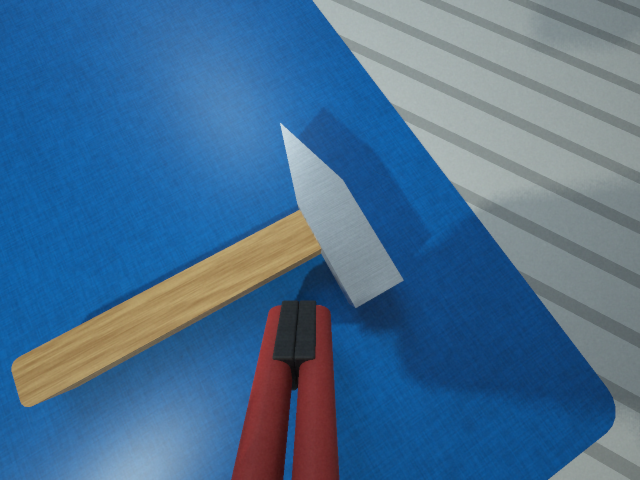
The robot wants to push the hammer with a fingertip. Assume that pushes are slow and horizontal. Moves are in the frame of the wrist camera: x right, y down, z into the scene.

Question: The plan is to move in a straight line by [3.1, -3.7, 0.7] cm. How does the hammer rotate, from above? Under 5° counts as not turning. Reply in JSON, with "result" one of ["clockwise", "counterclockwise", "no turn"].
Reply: {"result": "counterclockwise"}
